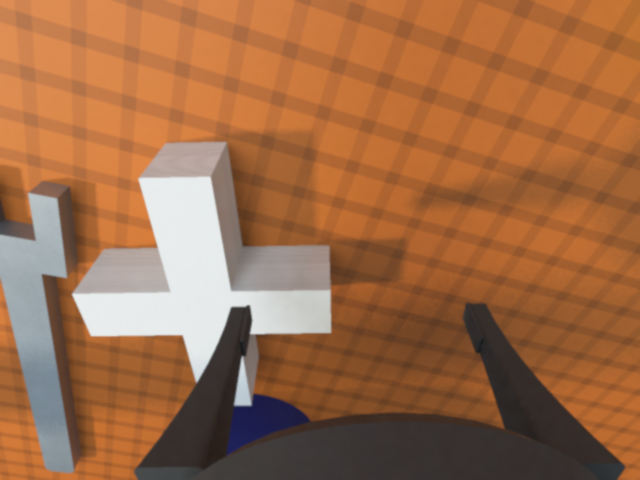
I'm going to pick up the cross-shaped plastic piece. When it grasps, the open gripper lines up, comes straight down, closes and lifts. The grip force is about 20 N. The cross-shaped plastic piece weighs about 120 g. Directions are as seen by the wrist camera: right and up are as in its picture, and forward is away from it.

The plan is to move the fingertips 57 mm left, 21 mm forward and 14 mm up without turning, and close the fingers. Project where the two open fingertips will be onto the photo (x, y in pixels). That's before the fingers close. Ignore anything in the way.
(102, 264) and (285, 261)

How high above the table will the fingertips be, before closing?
33 mm

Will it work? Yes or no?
No

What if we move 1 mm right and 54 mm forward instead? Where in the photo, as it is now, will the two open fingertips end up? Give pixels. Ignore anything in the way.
(273, 292) and (425, 290)

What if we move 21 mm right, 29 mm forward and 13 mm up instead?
(317, 265) and (492, 263)

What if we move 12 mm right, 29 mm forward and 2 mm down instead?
(294, 305) and (469, 303)

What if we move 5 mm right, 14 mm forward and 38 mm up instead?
(272, 195) and (464, 193)

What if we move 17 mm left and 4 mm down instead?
(196, 327) and (408, 324)
